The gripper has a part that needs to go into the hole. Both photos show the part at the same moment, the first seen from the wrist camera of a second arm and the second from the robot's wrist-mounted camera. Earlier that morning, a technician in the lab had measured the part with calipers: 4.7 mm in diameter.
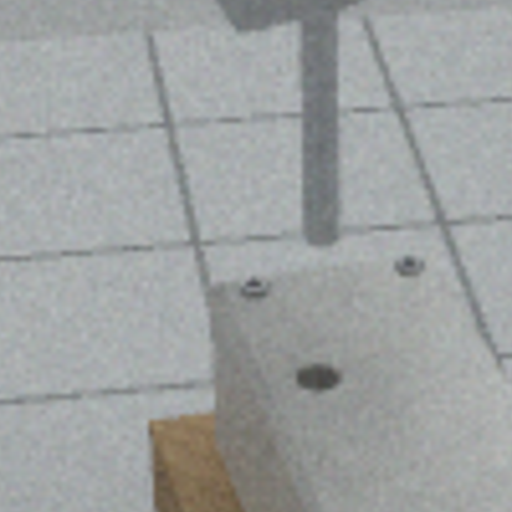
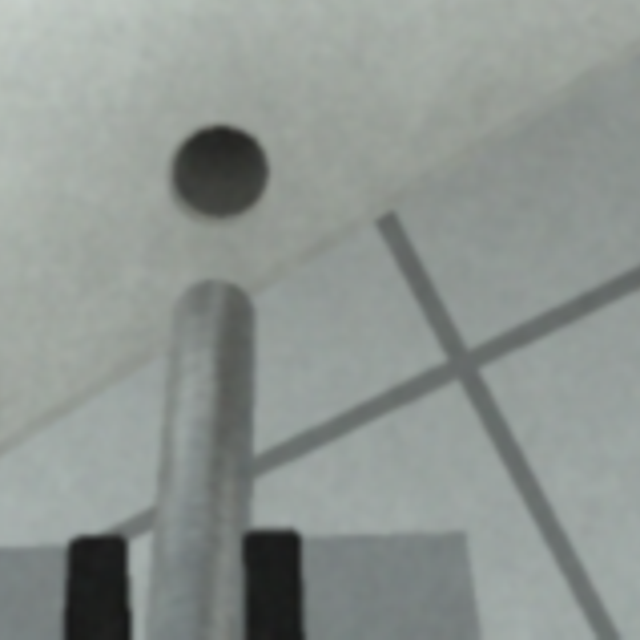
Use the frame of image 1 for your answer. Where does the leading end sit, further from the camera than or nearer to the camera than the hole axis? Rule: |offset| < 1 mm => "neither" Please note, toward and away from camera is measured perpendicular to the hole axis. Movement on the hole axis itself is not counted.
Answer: neither

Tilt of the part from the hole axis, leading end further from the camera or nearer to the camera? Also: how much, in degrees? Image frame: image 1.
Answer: Nearer, 1°

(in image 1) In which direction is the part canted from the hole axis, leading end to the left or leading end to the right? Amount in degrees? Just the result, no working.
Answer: 0°
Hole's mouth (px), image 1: (317, 376)
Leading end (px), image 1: (321, 241)
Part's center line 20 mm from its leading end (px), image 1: (320, 98)
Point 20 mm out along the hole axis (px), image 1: (315, 246)
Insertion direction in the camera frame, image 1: [-0.02, 0.74, 0.67]
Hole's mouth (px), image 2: (221, 174)
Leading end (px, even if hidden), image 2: (214, 314)
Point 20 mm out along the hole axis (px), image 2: (217, 320)
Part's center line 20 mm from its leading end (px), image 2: (203, 504)
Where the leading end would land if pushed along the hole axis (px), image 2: (218, 163)
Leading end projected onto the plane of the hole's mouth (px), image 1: (323, 376)
